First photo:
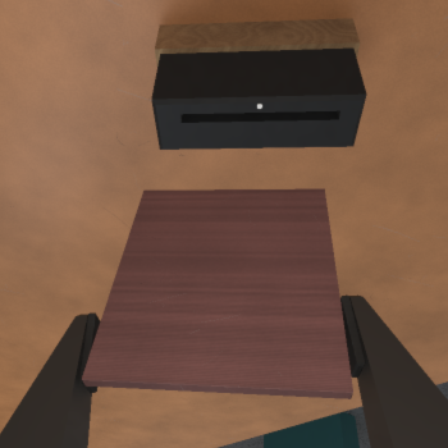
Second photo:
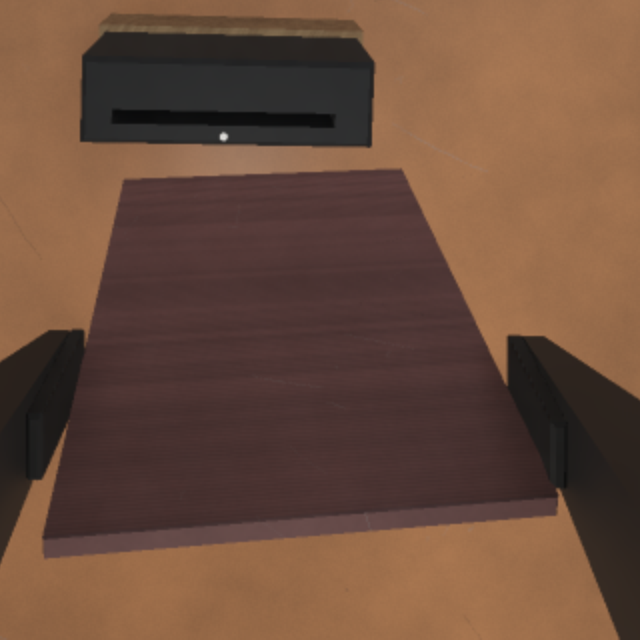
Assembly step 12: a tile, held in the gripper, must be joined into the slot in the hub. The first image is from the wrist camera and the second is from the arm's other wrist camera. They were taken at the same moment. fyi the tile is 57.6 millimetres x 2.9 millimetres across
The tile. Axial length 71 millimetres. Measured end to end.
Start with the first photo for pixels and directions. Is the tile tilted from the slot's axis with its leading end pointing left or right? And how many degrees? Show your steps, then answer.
Leading end at [232, 193]
50 mm back along its center line: [220, 313]
If it were straight, that would be at [230, 330]
The difference has a component of 8.6 px left
At about 3.99 px/mm, that's 8.6 / 3.99 = 2.2 mm
Its back end leans asin(2.2 / 50) = 3° that way, so its leading end points right
Answer: 3° right

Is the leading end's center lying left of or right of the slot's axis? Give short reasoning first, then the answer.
Leading end at [232, 193], slot at [259, 117]
Gap along the axis ≈ 39.5 mm
Pushed straight in, it lands at [233, 117]
Its miss has a component of 25.9 px left
Scale that way ≈ 2.71 px/mm
Offset = 25.9 / 2.71 = 9.6 mm
Answer: Left

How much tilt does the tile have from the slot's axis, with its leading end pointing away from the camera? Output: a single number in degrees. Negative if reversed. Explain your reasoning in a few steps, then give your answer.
If it were straight, the tile would be seen about 44° from end-on
It's seen about 36° from end-on
Its back end leans 44 - 36 = 8° closer to the camera, so its leading end points farther from the camera
Answer: +8
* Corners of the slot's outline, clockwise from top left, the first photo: [180, 114], [340, 110], [338, 119], [181, 122]
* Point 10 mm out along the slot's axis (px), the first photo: [259, 134]
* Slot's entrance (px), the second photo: [224, 118]
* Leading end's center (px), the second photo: [265, 179]
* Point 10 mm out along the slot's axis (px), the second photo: [223, 131]
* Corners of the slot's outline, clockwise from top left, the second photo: [111, 109], [335, 113], [335, 127], [111, 123]
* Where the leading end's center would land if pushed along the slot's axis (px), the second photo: [260, 118]

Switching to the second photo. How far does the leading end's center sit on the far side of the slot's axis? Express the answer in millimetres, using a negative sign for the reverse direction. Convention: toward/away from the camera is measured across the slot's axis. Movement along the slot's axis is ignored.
0.0

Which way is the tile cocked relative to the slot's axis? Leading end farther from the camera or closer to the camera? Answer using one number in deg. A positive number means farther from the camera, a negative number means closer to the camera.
-9

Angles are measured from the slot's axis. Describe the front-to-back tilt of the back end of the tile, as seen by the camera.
Leaning away from the camera
